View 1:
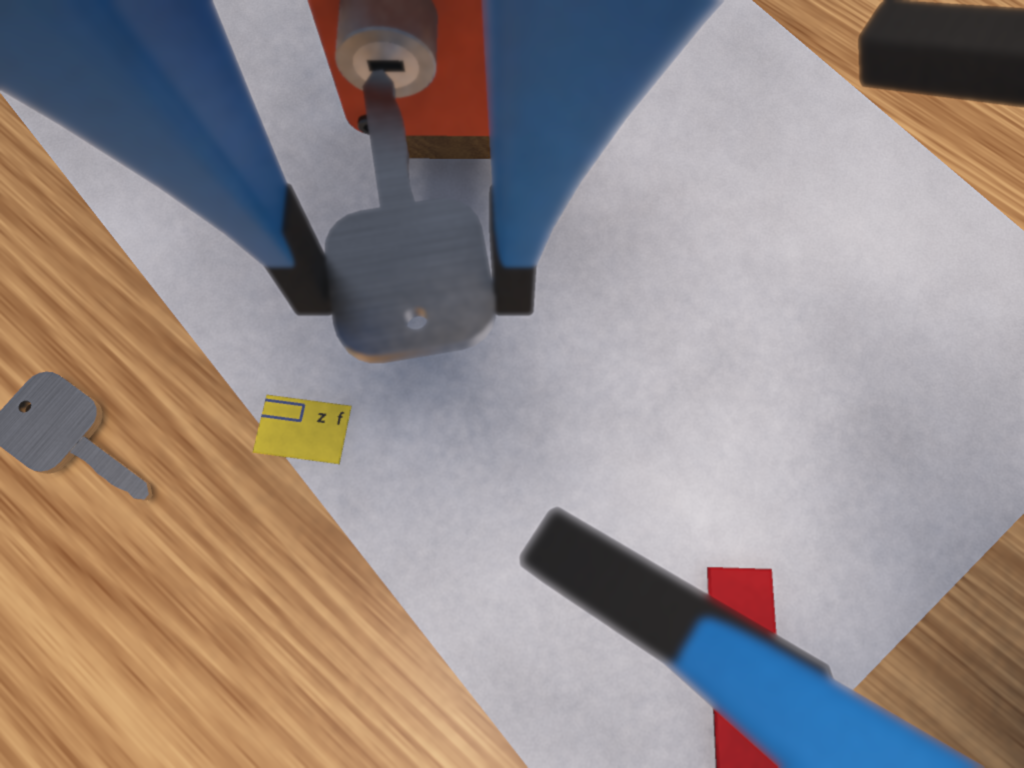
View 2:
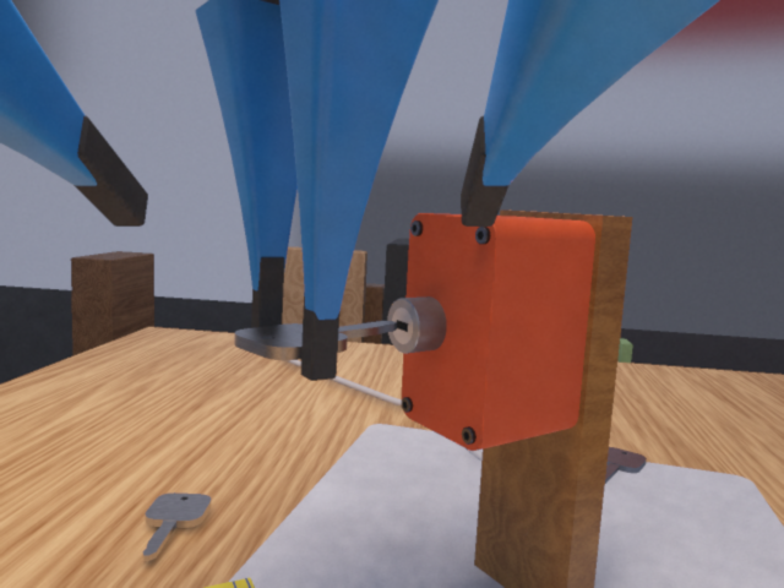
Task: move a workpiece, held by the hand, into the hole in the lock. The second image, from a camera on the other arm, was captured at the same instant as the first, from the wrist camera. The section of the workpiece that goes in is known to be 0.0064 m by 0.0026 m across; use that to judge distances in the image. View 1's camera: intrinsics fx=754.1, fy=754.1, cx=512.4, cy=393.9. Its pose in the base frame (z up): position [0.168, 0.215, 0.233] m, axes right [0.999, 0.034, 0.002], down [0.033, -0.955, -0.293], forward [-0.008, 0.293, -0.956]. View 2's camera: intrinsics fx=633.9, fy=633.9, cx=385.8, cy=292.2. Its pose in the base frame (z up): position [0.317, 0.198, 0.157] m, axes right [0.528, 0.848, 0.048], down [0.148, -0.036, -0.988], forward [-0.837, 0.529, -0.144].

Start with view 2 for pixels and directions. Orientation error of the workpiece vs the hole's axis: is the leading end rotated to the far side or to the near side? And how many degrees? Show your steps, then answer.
Leading end at [394, 325]
50 mm back along its center line: [270, 343]
If it were straight, that would be at [256, 337]
The difference has a component of 11.6 px to the near side
At about 1.35 px/mm, that's 11.6 / 1.35 = 8.6 mm
Its back end leans asin(8.6 / 50) = 10° that way, so its leading end points to the far side
Answer: 10° to the far side
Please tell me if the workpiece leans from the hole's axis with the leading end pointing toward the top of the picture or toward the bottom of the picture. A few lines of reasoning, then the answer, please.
Leading end at [394, 325]
50 mm back along its center line: [270, 343]
If it were straight, that would be at [256, 337]
The difference has a component of 7.4 px toward the bottom of the picture
At about 3.44 px/mm, that's 7.4 / 3.44 = 2.2 mm
Its back end leans asin(2.2 / 50) = 3° that way, so its leading end points toward the top of the picture
Answer: up
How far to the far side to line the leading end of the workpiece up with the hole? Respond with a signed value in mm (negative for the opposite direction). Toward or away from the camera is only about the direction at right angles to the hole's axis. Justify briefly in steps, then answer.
View 2: leading end at [394, 325], hole at [402, 325]
View 1: leading end at [378, 75], hole at [386, 65]
Let g be the gap along the axis, d the offset away from view 2's camera, and s the offset downward in view 2
s ≈ -0.4 mm
In view 2 it looks 2.5 mm out along the axis: 0.82 g + 0.57 d = 2.5
In view 1 it looks -1.2 mm across the axis (right is positive): -0.91 d + 0.42 s = -1.2
Solving: g = 2.3 mm, d = 1.1 mm
Answer: -1.1
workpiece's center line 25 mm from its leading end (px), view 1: [396, 189]
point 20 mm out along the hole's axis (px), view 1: [380, 156]
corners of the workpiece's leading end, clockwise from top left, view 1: [372, 71], [382, 69], [385, 79], [374, 80]
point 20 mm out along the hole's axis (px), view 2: [351, 330]
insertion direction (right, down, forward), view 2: [0.83, -0.04, 0.56]
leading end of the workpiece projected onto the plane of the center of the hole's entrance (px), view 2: [400, 325]
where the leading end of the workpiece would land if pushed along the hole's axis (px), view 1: [379, 65]
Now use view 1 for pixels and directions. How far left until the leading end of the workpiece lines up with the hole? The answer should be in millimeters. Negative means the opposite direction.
-1.2
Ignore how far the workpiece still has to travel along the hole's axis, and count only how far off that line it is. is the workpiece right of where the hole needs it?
no
